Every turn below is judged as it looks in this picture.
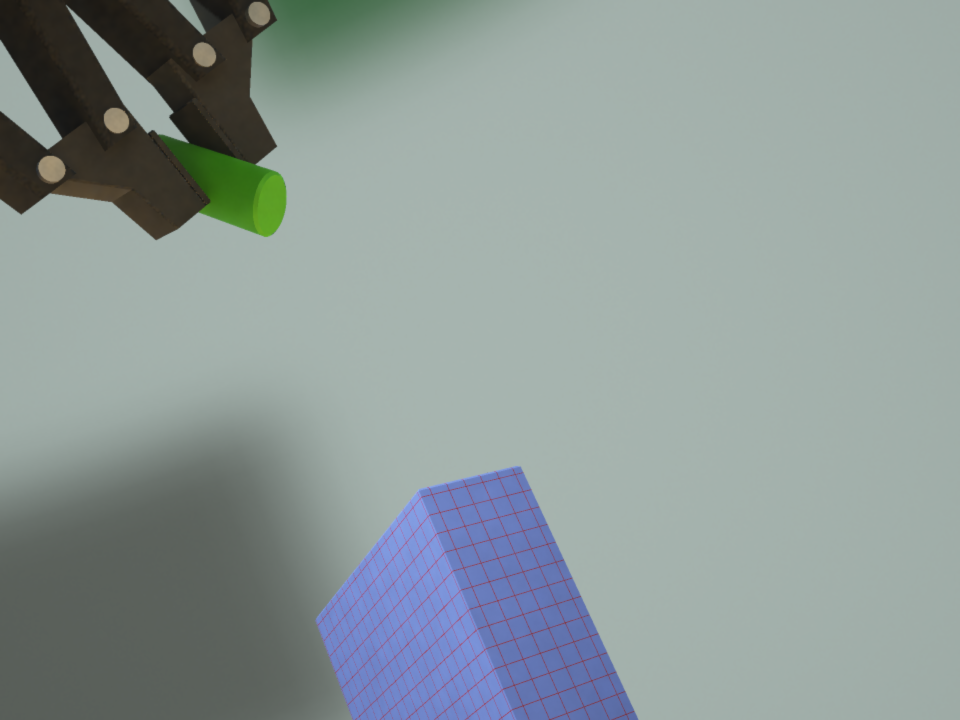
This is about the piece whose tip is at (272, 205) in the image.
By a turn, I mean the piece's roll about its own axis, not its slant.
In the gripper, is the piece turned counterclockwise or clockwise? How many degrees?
Clockwise, 31 deg
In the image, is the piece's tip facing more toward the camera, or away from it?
Toward
